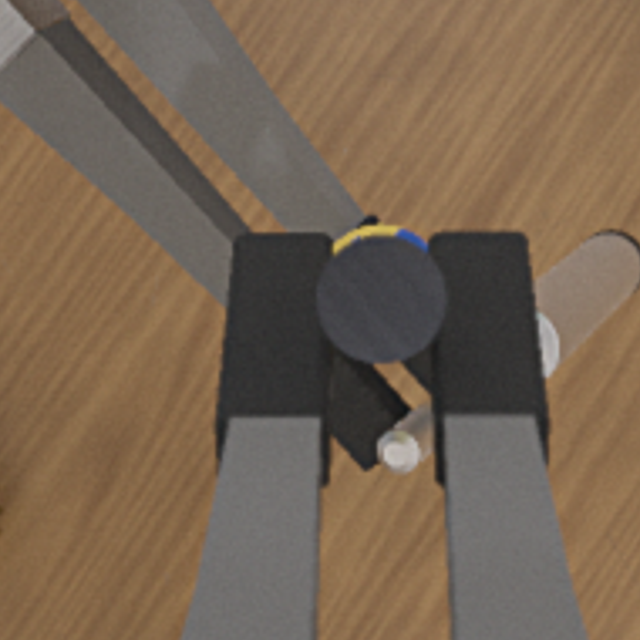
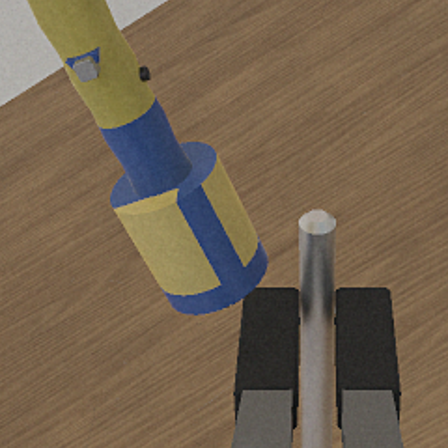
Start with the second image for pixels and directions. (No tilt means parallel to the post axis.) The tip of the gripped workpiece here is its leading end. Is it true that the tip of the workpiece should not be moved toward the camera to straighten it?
Yes

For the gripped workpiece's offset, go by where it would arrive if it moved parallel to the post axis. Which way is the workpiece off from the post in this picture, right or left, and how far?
Left, 13.7 mm

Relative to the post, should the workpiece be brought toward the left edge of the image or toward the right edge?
It should be brought toward the right edge.

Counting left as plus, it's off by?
13.7 mm

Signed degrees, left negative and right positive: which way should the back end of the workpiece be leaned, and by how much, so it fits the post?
+20°

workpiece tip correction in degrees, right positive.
-20

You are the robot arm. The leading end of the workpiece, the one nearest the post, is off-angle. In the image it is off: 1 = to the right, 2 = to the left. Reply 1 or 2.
1

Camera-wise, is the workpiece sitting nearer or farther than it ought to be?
nearer
